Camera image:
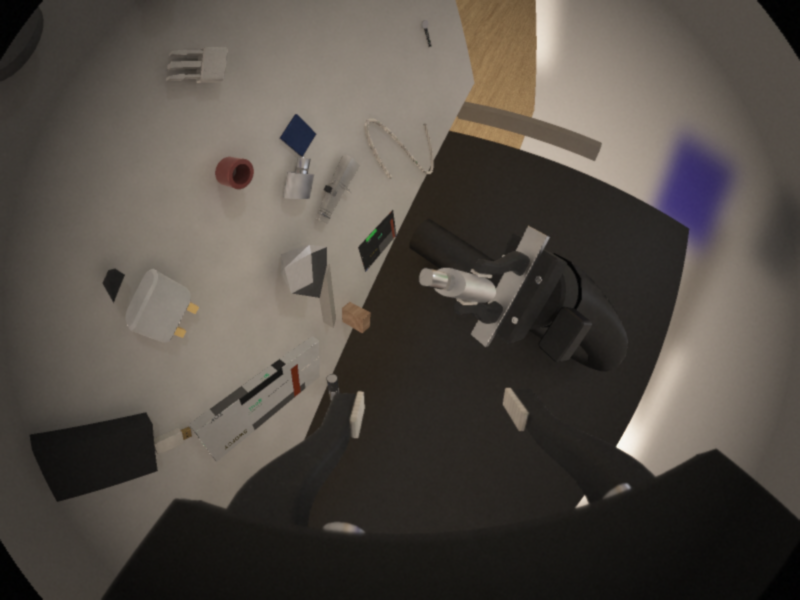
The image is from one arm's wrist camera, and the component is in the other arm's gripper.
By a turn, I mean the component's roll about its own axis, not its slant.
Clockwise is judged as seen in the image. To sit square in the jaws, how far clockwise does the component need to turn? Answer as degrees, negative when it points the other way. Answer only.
20
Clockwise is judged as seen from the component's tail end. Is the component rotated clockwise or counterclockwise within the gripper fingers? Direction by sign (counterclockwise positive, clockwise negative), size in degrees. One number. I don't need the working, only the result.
-20
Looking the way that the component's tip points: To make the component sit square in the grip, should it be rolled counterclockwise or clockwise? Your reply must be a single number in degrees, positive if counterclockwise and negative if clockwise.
20
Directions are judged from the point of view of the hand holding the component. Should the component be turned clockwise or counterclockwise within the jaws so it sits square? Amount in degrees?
20° counterclockwise
